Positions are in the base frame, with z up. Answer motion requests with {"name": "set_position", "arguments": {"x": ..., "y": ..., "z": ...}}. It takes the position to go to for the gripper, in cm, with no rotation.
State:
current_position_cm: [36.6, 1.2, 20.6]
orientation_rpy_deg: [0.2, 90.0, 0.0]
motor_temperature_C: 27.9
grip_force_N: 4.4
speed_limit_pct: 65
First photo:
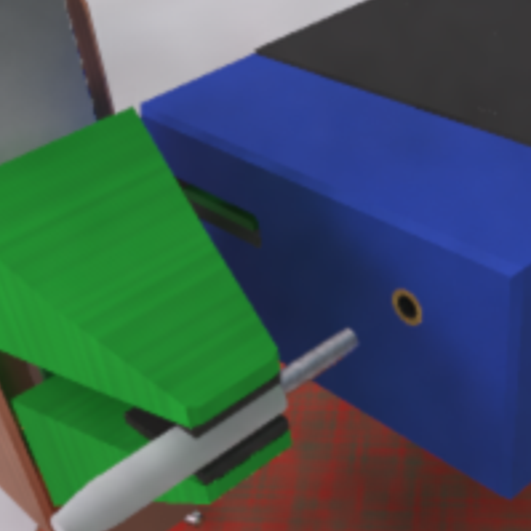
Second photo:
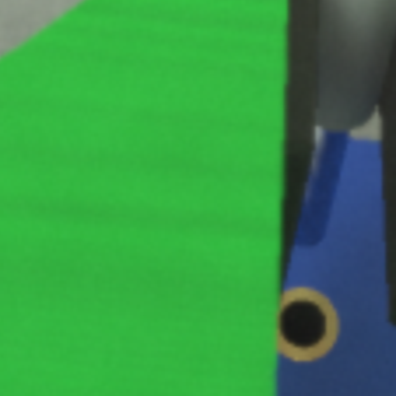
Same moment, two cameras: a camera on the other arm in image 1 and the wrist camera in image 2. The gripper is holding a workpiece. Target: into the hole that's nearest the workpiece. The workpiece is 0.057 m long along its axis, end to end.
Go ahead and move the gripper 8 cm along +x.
{"name": "set_position", "arguments": {"x": 44.6, "y": 1.2, "z": 20.6}}
